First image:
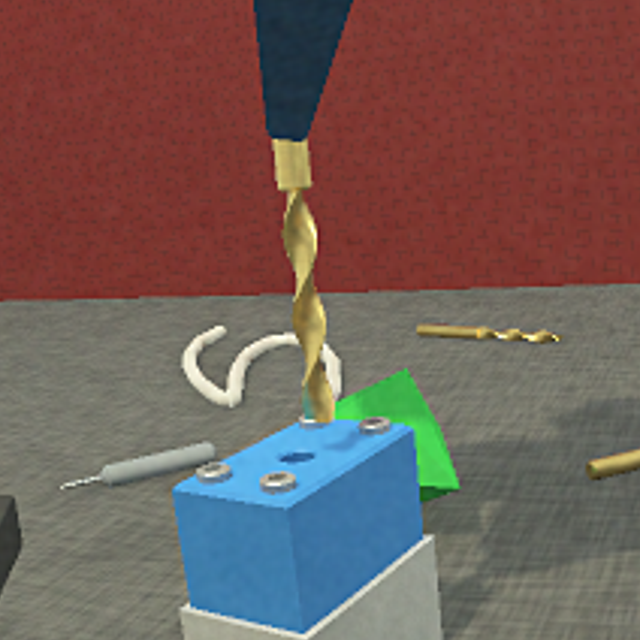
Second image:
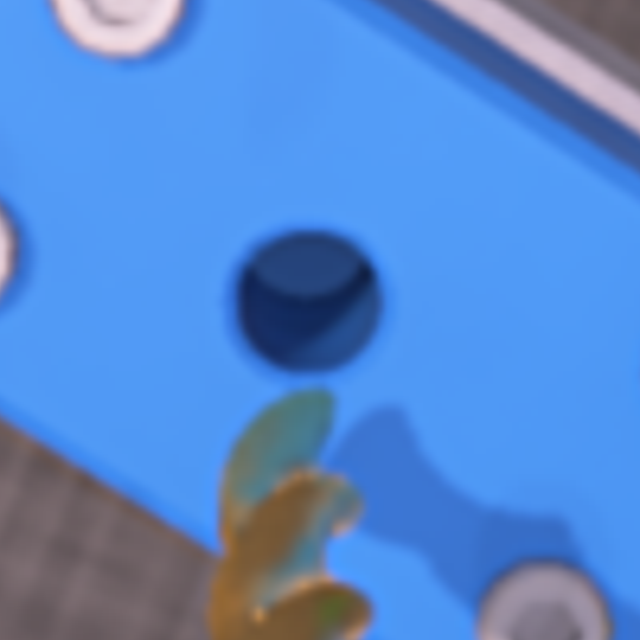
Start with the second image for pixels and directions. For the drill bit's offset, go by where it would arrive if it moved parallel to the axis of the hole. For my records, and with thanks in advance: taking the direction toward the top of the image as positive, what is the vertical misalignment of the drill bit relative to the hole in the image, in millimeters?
-4.7 mm
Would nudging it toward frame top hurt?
No
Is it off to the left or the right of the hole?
left
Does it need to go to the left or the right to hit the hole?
right
